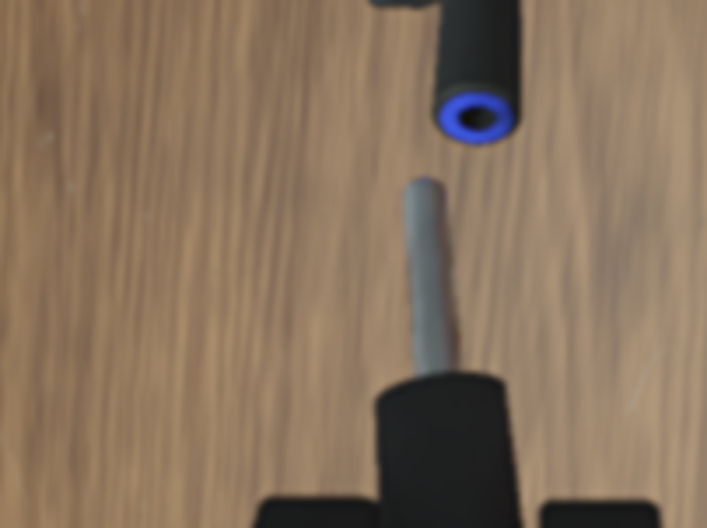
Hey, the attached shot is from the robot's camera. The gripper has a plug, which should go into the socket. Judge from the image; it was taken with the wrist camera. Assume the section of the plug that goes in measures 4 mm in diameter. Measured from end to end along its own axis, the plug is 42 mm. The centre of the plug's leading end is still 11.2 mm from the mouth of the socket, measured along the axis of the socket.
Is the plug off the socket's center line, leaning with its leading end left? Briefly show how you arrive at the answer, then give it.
Leading end at [423, 185]
20 mm back along its center line: [443, 423]
If it were straight, that would be at [404, 407]
The difference has a component of 39.2 px right
At about 13.58 px/mm, that's 39.2 / 13.58 = 2.9 mm
Its back end leans asin(2.9 / 20) = 8° that way, so its leading end points left
Answer: Yes
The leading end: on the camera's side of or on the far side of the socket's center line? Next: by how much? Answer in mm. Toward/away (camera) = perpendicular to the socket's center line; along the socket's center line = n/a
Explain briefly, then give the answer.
Leading end at [423, 185], socket at [476, 118]
Gap along the axis ≈ 11.2 mm
Pushed straight in, it lands at [431, 91]
Its miss has a component of 24.2 px towards the camera
Scale that way ≈ 6.95 px/mm
Offset = 24.2 / 6.95 = 3.5 mm
Answer: Camera's side, 3.5 mm
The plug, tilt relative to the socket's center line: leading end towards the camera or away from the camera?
Towards
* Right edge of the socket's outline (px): [498, 119]
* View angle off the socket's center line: 48°
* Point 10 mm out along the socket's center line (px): [473, 201]
